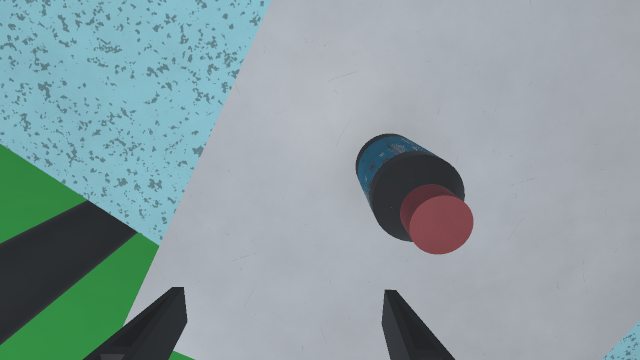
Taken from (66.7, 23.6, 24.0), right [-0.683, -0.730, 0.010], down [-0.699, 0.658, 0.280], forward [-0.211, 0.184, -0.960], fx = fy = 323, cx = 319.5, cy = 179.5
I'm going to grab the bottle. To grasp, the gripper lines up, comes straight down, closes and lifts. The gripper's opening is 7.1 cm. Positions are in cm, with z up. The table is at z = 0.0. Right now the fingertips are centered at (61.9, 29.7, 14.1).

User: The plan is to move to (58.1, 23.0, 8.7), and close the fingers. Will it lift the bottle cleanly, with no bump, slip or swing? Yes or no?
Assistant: Yes
